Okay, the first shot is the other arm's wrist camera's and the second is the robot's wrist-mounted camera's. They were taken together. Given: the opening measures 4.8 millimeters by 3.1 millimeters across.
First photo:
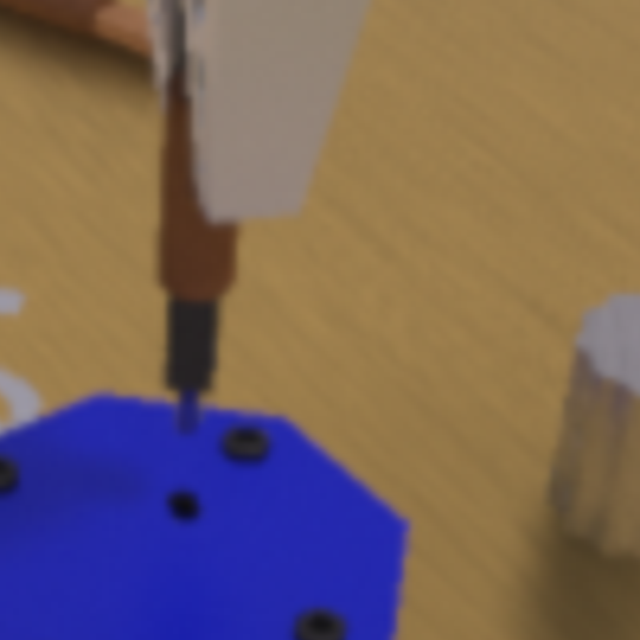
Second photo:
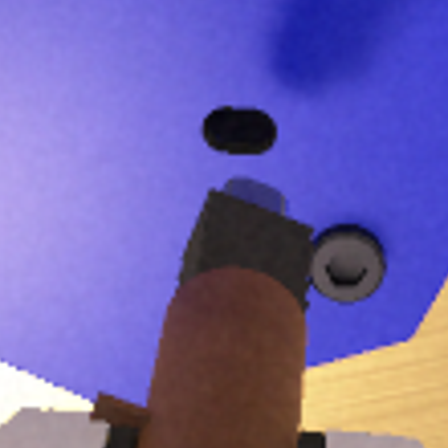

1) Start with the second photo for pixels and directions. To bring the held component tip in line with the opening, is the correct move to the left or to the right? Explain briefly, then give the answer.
Tip at (254, 198), opening at (239, 131)
Gap along the axis ≈ 10.2 mm
Pushed straight in, it lands at (262, 138)
Its miss has a component of 24.2 px to the right
Scale that way ≈ 14.99 px/mm
Offset = 24.2 / 14.99 = 1.6 mm
Answer: left

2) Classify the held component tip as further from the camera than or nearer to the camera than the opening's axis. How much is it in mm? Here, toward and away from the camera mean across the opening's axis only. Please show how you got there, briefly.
The second photo: tip at (254, 198), opening at (239, 131)
The first photo: tip at (187, 421), opening at (184, 506)
Let g be the gap along the axis, d the offset away from the second photo's camera, and s the offset to the right in the second photo
s ≈ 1.6 mm
In the second photo it looks 3.9 mm out along the axis: 0.37 g + 0.93 d - 0.01 s = 3.9
In the first photo it looks 8.7 mm out along the axis: 0.75 g + 0.11 d + 0.65 s = 8.7
Solving: g = 10.2 mm, d = 0.2 mm
Answer: further, 0.2 mm

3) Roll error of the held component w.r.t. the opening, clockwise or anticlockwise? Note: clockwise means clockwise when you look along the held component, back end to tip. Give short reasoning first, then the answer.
Across its tip, its midline runs from (223, 186) to (285, 210)
Matched to the opening, that would run from (221, 196) to (287, 201)
So it's rolled about 18° clockwise
Answer: clockwise

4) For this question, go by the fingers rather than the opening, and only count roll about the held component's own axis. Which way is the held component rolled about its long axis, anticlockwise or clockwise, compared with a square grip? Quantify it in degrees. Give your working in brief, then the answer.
Across its tip, its midline runs from (223, 186) to (285, 210)
Square in the fingers, that would run from (221, 196) to (287, 201)
So it's rolled about 18° clockwise
Answer: clockwise, 18°

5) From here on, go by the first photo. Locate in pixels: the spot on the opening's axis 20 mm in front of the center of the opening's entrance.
(190, 355)

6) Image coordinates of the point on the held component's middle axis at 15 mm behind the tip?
(194, 303)

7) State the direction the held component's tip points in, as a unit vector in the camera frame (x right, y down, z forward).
[-0.01, 0.81, 0.59]

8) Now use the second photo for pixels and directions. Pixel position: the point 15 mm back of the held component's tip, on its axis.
(238, 306)

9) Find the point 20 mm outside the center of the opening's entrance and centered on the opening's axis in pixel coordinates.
(218, 256)

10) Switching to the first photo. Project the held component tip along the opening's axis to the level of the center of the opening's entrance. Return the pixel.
(184, 495)
